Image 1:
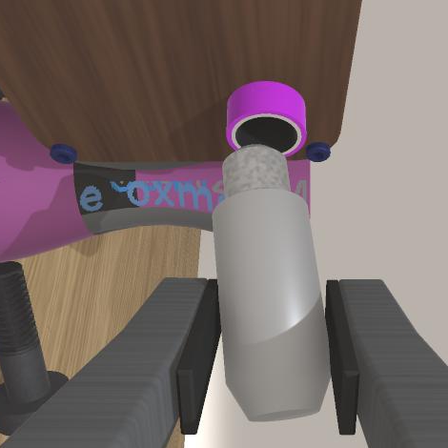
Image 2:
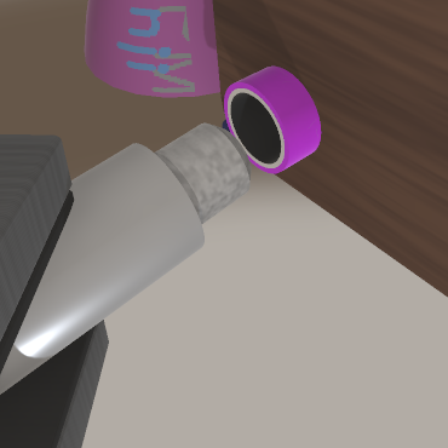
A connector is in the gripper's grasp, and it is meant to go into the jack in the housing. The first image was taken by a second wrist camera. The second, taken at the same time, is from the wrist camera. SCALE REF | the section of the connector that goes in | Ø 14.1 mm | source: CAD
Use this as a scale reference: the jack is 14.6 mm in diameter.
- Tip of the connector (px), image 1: (253, 158)
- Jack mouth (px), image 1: (266, 137)
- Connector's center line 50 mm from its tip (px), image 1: (280, 385)
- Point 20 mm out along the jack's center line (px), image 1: (266, 212)
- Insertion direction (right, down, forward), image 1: [-0.02, -0.93, 0.36]
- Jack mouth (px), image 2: (255, 128)
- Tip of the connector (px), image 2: (232, 152)
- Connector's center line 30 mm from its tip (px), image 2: (78, 254)
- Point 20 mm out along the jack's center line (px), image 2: (165, 177)
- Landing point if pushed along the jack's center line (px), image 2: (274, 129)
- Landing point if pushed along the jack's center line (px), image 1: (253, 122)
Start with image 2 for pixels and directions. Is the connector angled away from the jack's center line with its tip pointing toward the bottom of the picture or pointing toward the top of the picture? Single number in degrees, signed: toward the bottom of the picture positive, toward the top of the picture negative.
-4.3
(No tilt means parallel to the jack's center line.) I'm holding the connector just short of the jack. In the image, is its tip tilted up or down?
Up
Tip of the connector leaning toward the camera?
Yes
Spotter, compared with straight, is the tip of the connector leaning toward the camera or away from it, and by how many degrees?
Toward the camera, 4.1°
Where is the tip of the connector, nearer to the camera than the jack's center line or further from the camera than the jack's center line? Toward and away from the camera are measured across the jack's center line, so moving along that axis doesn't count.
Nearer
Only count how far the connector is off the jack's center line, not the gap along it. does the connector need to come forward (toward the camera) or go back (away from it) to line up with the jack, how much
back, 5.8 mm
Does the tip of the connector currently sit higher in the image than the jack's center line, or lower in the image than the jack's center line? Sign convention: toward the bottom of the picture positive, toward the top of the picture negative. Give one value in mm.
1.8
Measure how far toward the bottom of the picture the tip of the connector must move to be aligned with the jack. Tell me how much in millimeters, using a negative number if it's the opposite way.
-1.8
